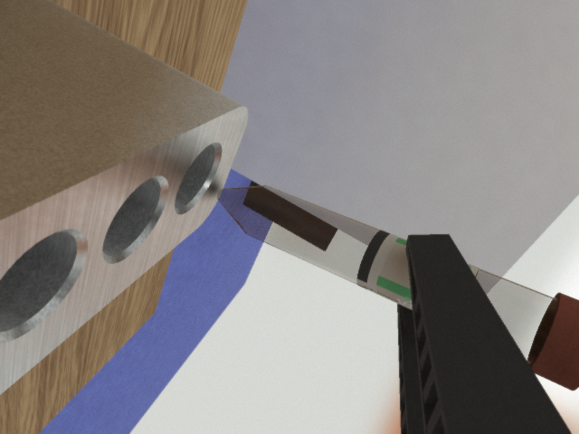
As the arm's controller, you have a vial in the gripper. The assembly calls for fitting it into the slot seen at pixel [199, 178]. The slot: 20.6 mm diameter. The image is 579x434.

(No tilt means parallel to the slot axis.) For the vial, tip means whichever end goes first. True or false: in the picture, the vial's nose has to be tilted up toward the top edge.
True
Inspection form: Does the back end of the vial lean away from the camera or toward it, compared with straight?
The back end leans 18° toward the camera.
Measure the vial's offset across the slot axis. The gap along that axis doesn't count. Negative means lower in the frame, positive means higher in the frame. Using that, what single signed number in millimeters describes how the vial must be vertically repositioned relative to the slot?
+0.9 mm
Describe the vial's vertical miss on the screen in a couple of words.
Too far down
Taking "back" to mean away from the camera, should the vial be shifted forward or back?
forward
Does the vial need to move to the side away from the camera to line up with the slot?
No
